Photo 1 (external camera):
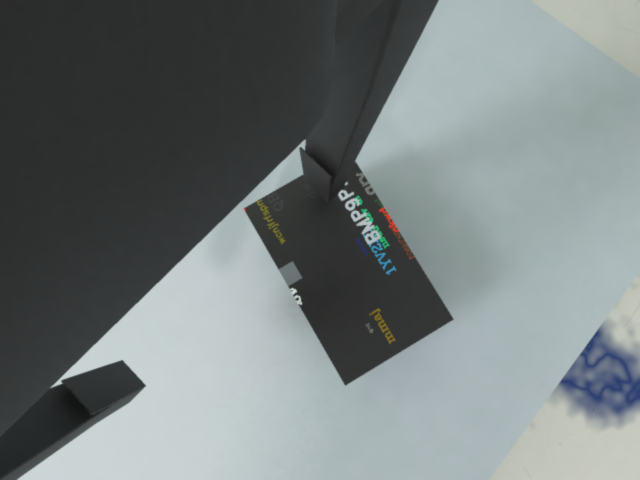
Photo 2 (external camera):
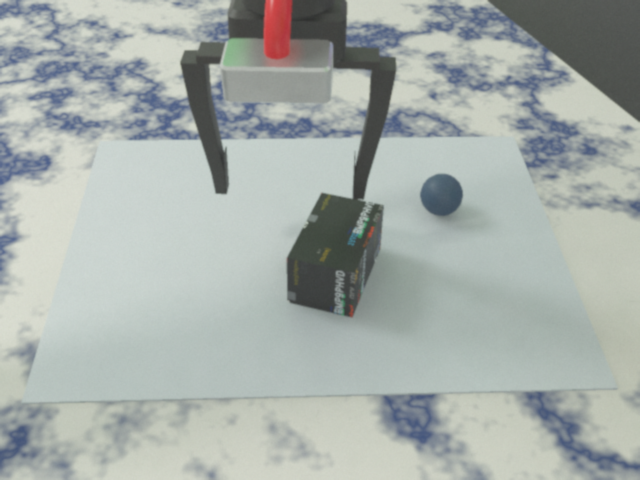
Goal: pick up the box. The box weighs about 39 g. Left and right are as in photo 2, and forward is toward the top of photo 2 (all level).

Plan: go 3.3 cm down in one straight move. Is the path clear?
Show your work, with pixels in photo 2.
Path of the gripper's tip: [290, 191] to [290, 227]
Height above the table: 5.5 cm to 2.1 cm
After 1.3 cm, a finger hits the box at [352, 203].
Answer: No
